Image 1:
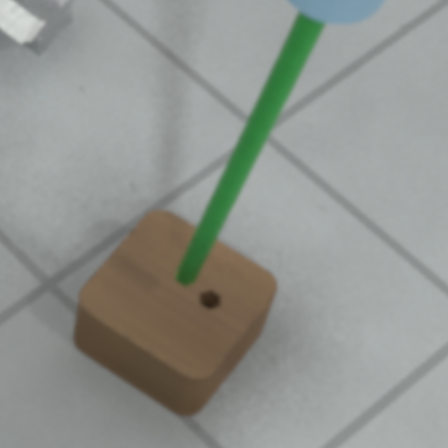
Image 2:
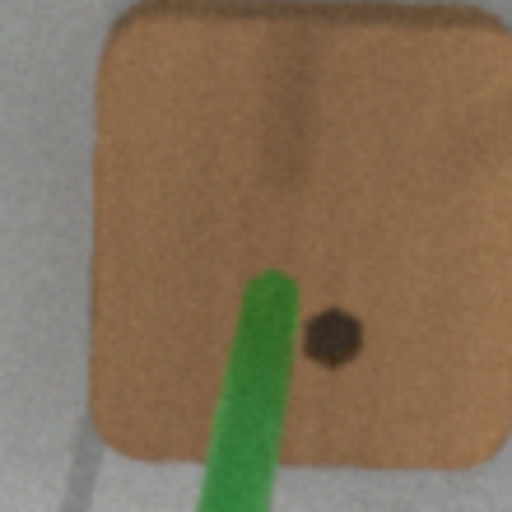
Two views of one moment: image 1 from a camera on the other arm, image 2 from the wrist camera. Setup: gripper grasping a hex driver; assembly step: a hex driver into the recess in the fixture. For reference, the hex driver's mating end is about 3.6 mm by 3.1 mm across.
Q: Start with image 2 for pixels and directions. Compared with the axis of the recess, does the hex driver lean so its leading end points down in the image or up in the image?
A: Up
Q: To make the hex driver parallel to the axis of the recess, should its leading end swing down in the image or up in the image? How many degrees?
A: 7° down
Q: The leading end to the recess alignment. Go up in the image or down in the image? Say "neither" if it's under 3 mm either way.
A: Down
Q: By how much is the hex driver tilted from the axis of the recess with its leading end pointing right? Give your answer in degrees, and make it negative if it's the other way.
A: 4
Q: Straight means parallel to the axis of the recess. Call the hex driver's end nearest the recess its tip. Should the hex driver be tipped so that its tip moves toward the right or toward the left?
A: Its tip should move toward the left.
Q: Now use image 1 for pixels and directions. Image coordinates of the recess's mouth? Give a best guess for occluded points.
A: (210, 299)
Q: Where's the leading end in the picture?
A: (185, 277)
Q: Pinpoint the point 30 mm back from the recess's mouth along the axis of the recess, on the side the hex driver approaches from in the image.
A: (241, 191)
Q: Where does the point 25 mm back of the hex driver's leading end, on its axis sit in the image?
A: (221, 203)
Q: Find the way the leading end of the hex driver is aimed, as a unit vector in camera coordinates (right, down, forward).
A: [-0.06, 0.39, 0.92]
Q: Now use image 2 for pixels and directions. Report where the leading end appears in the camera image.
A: (272, 296)
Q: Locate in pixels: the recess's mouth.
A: (333, 338)
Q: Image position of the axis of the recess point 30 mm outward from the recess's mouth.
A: (354, 448)
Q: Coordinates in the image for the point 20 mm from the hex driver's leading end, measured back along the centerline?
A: (251, 414)
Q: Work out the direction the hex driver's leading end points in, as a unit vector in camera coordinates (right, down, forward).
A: [0.11, -0.47, 0.88]
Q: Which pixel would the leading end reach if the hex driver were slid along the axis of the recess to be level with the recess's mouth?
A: (270, 273)
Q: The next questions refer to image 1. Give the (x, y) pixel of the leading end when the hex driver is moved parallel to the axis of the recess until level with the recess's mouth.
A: (178, 303)
